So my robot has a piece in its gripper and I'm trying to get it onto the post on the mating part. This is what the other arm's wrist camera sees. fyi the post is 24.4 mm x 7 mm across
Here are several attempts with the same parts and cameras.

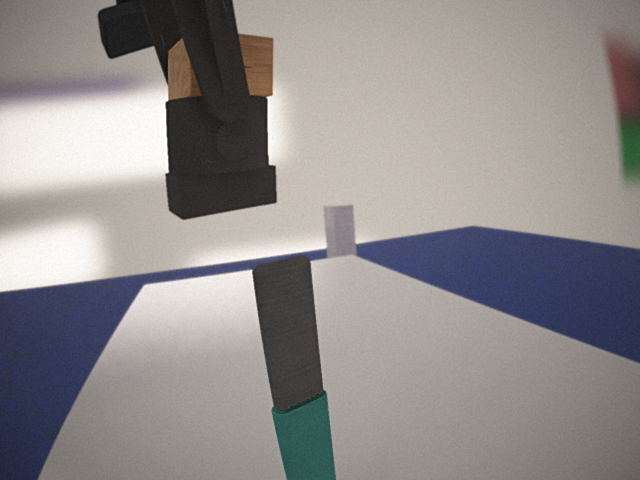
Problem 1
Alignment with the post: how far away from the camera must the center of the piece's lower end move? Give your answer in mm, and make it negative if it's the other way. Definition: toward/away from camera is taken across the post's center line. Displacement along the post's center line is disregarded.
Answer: 3.6
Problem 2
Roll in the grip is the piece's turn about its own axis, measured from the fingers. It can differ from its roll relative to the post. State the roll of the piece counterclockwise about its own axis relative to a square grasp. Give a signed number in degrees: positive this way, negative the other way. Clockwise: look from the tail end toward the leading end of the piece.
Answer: 3
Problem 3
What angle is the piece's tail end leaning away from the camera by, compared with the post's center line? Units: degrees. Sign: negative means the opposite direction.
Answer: -10
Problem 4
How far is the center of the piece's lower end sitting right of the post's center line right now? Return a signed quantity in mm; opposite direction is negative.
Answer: -19.1
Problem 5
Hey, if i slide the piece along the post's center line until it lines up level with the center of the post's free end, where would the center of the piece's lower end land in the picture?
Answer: [230, 268]
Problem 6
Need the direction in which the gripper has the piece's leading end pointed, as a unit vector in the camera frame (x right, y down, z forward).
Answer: [0.00, 0.95, 0.30]

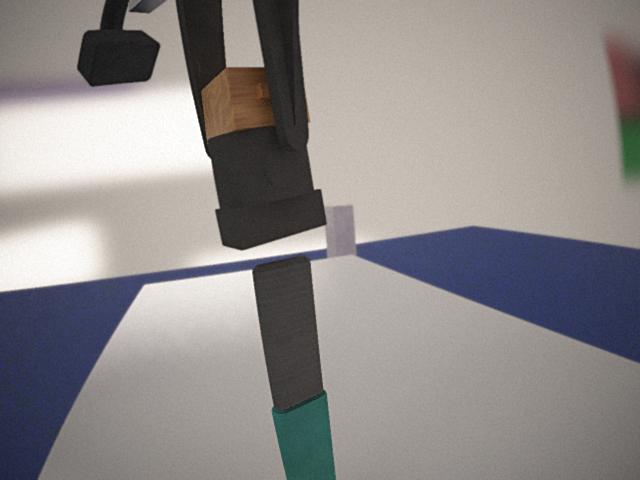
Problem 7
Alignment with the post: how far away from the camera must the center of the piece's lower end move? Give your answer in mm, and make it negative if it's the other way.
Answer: 2.6
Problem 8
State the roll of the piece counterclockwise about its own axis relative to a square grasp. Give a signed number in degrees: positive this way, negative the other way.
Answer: -21
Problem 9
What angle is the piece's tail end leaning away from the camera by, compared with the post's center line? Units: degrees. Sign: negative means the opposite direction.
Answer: -3
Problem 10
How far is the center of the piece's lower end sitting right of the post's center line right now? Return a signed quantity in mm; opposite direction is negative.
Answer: -1.3
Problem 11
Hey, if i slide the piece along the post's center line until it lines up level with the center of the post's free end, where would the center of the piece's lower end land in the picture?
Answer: [278, 262]
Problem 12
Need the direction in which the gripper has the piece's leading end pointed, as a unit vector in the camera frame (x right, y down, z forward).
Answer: [0.16, 0.97, 0.21]

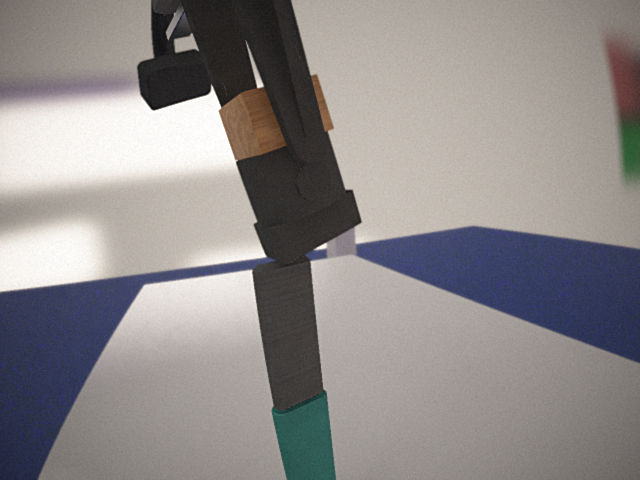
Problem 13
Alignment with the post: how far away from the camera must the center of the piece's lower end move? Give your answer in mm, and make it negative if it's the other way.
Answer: -2.5
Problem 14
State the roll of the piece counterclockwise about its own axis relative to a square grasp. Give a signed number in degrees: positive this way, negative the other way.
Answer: -4
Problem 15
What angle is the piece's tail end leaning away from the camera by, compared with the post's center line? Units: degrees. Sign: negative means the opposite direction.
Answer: -10
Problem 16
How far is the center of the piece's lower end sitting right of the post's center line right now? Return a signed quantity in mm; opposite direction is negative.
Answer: 12.9
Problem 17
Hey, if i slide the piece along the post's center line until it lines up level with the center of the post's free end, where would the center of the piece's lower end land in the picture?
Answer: [315, 255]
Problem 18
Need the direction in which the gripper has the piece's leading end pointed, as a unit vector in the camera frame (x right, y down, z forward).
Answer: [0.29, 0.90, 0.33]

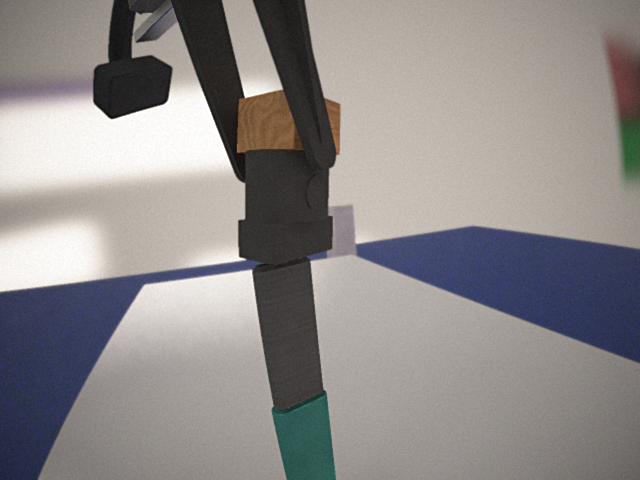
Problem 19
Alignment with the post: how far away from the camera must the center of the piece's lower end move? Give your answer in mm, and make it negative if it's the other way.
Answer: -1.5
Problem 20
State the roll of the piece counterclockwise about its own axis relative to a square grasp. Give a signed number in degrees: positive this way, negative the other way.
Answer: 2
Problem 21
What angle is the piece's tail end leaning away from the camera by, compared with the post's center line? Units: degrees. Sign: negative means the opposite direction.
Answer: -1
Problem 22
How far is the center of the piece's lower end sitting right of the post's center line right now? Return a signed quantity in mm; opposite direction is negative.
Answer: 2.8
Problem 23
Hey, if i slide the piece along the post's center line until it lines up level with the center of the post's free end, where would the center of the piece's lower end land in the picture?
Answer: [288, 259]
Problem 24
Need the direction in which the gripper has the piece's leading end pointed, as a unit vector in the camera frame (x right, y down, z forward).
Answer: [-0.02, 0.99, 0.15]

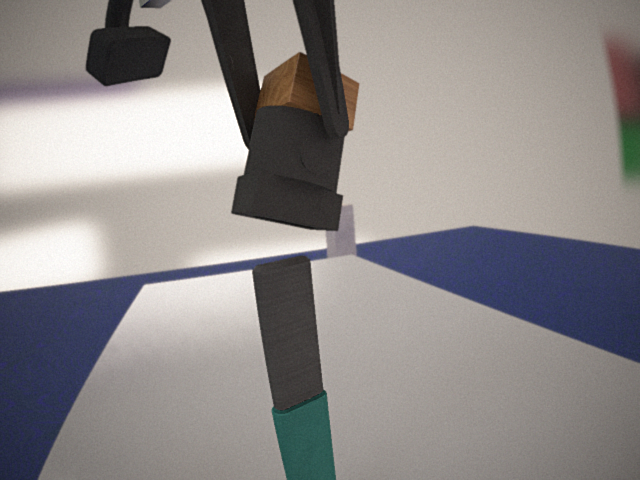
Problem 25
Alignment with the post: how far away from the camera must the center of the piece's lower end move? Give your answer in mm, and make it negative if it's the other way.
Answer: 4.8
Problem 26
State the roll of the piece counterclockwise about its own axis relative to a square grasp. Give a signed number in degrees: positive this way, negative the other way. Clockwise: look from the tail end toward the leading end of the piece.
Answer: -23
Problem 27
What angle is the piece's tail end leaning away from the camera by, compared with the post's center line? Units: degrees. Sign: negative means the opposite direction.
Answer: 10
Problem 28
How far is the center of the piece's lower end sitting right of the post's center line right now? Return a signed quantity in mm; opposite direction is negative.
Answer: 2.7
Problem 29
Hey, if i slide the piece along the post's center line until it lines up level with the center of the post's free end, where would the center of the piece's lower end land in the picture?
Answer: [289, 262]
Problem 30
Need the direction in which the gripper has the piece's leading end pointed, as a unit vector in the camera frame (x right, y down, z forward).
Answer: [-0.15, 0.99, -0.07]

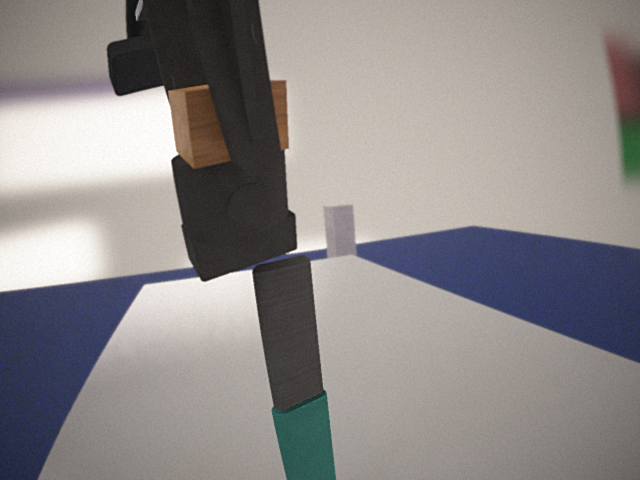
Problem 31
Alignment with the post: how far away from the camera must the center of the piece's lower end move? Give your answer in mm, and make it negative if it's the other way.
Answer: 6.7
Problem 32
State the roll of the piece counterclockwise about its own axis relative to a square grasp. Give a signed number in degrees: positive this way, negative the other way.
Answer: -4
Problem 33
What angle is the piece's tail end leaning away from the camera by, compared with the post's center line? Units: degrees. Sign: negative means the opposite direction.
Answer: -21
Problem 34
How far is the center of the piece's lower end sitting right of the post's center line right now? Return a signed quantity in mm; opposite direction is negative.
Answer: -13.7
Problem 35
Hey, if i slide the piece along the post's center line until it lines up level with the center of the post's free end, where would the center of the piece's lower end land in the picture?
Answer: [244, 268]
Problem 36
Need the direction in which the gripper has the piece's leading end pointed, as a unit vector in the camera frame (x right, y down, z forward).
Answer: [0.01, 0.88, 0.48]
